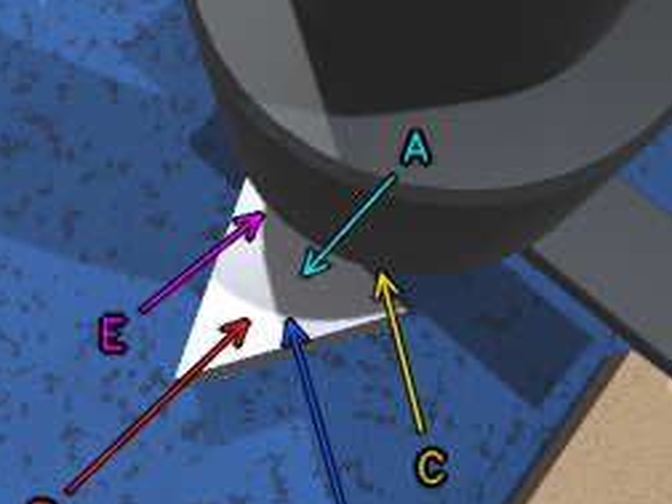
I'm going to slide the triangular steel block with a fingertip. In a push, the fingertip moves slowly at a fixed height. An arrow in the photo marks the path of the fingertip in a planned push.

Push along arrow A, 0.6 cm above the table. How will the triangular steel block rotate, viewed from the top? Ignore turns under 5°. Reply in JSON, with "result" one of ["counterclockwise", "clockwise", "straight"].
{"result": "straight"}
